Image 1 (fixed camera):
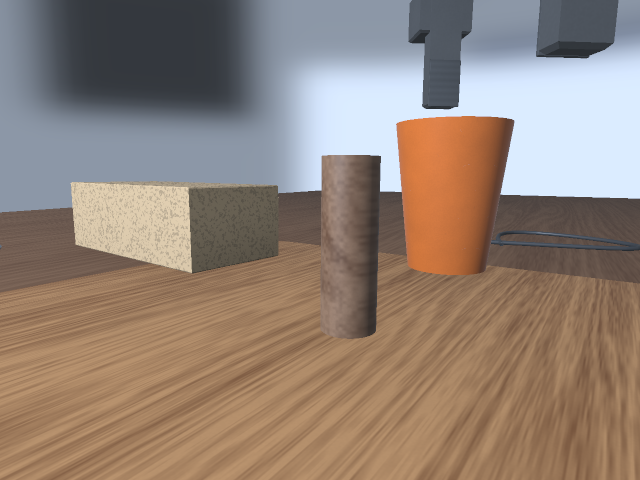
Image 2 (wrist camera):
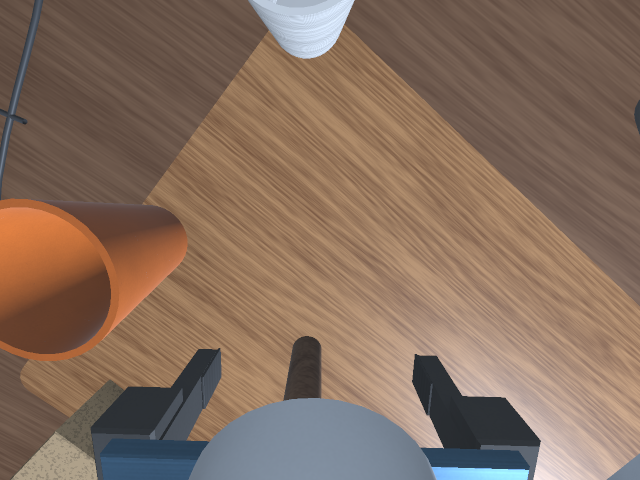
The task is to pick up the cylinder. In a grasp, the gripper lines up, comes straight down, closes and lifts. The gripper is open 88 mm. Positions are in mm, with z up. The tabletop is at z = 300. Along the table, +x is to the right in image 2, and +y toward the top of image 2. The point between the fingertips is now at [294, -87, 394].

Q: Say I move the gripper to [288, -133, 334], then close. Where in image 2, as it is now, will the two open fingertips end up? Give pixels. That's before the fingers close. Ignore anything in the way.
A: [244, 372] and [374, 376]

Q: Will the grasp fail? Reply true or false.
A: false

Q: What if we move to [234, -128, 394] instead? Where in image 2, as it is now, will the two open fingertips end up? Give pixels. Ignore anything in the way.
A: [104, 438] and [285, 443]

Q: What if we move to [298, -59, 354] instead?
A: [247, 277] and [402, 282]

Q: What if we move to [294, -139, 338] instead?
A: [252, 383] and [384, 387]

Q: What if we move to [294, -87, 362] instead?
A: [239, 328] and [396, 333]
